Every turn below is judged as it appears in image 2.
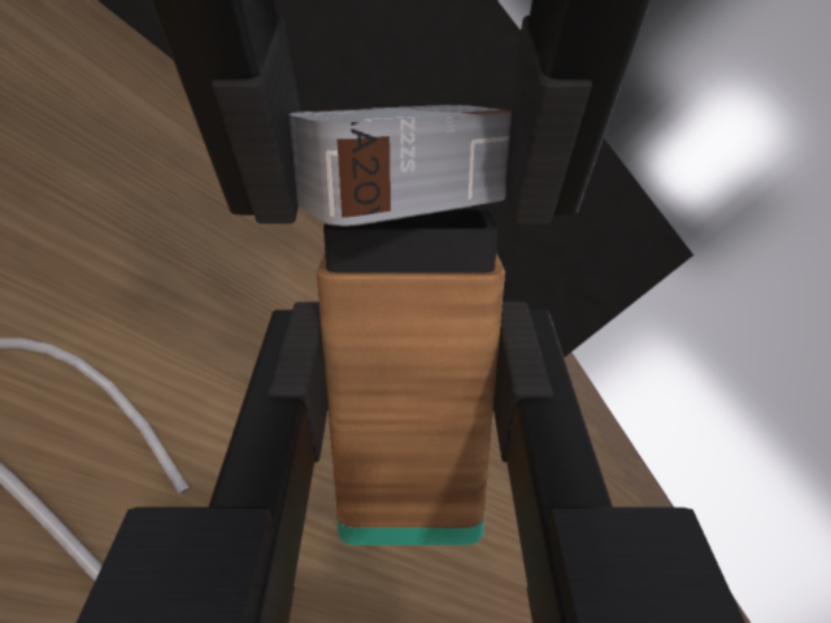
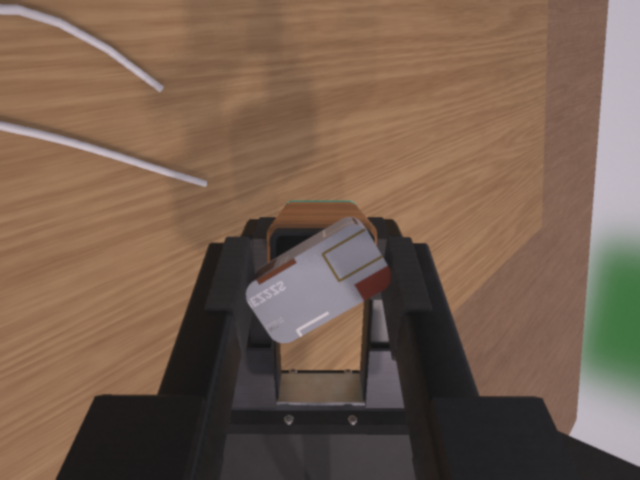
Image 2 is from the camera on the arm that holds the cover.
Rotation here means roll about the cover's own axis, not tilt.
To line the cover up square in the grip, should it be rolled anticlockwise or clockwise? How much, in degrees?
Clockwise, 31°
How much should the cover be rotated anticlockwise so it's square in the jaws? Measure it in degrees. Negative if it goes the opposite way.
-31
